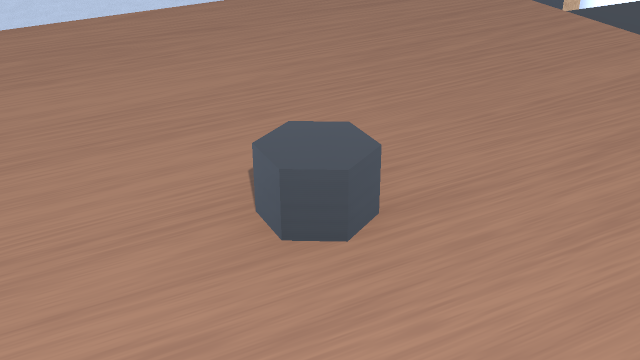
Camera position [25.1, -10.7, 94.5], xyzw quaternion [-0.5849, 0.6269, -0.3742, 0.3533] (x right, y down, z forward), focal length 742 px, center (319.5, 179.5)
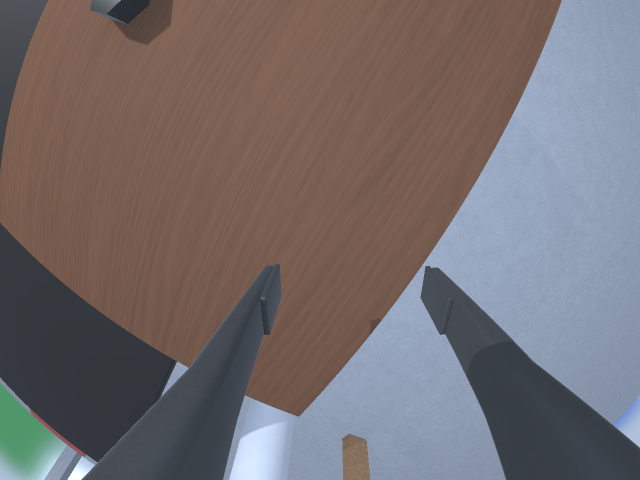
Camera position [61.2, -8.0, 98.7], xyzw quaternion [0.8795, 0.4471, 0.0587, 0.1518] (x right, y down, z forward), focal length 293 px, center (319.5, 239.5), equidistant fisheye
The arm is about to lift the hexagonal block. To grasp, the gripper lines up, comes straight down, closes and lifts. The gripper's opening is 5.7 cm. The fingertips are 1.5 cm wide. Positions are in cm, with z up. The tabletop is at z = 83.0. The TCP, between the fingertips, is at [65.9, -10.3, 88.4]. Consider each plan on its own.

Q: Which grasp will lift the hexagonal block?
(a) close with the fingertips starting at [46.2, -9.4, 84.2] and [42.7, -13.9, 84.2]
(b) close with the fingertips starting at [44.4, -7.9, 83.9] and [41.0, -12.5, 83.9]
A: (a)

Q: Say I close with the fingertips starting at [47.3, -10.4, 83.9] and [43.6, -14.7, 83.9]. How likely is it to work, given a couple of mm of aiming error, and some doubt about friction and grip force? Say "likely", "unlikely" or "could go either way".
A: likely

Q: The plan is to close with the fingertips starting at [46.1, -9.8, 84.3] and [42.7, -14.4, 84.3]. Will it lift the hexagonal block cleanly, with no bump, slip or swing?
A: Yes.
